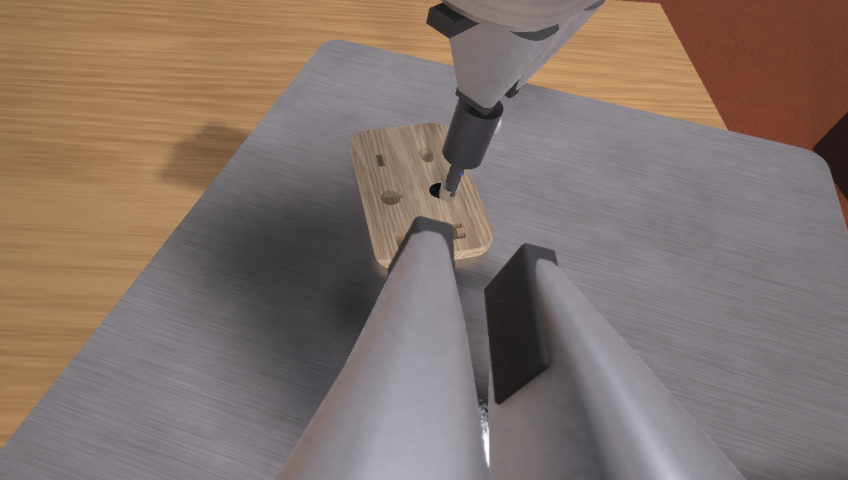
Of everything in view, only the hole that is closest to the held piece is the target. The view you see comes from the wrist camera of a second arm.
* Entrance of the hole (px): (439, 190)
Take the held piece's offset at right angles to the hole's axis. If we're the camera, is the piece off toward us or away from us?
toward us
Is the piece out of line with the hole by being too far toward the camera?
Yes
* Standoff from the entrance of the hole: 1 mm
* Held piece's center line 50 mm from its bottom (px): (471, 129)
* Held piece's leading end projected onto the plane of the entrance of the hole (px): (446, 196)
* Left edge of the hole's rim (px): (429, 189)
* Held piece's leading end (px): (447, 195)
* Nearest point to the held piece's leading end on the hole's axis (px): (439, 189)
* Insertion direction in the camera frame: [-0.06, 0.59, 0.80]
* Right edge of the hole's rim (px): (449, 192)
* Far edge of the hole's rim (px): (440, 183)
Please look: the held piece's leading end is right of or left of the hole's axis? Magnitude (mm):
Right, 5 mm
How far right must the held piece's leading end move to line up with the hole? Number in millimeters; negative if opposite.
-5
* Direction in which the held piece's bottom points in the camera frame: [-0.21, 0.59, 0.78]
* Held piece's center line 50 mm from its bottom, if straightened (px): (457, 128)
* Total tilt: 8.3°
